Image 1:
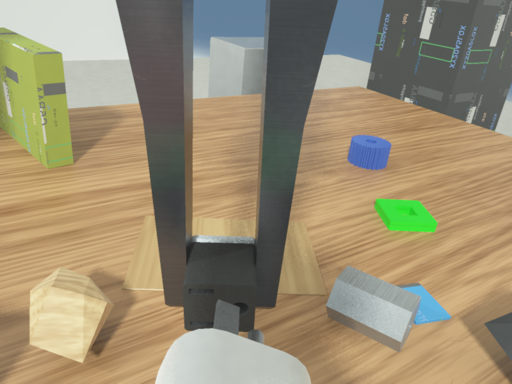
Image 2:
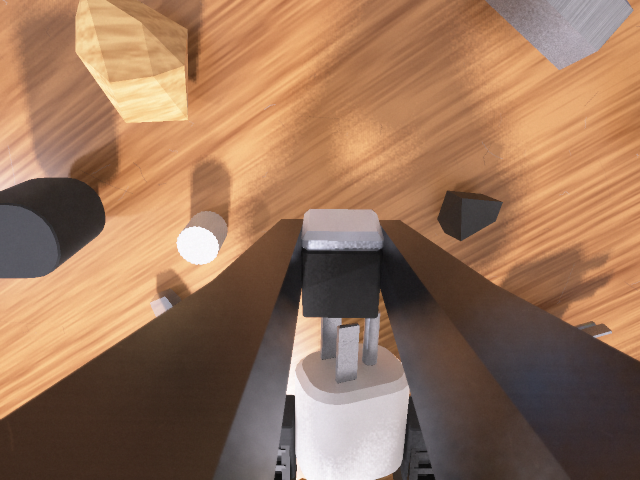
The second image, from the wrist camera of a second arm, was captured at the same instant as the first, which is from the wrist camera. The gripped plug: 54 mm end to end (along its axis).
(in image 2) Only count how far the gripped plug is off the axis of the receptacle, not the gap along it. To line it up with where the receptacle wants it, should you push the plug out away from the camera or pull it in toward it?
Pull in
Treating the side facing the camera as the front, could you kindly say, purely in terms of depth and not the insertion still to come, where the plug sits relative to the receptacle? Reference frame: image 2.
Behind it
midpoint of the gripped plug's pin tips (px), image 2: [355, 312]
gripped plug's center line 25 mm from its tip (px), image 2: [351, 382]
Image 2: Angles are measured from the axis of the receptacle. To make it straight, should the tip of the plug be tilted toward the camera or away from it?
The tip should be tilted 9.3° toward the camera.
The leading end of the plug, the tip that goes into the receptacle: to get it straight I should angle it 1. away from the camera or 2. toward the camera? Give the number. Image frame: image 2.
2
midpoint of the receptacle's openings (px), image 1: [219, 308]
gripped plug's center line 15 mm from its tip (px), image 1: [234, 367]
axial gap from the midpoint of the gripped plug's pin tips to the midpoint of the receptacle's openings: 5.8 mm
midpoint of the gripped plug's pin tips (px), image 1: [236, 328]
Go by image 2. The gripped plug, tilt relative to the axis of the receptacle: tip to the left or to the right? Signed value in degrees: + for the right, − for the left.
0.3
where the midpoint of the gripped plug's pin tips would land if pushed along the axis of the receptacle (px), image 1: [236, 313]
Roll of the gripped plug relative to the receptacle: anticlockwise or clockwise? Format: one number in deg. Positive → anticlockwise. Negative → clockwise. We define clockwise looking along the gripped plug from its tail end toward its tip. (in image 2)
-21.2
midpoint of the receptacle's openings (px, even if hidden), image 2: [339, 298]
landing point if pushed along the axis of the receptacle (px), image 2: [356, 295]
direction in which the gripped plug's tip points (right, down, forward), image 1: [-0.01, -0.35, 0.94]
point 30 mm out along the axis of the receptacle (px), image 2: [337, 375]
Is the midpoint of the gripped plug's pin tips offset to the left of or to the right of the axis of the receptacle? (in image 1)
right
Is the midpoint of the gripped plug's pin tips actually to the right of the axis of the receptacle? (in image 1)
yes
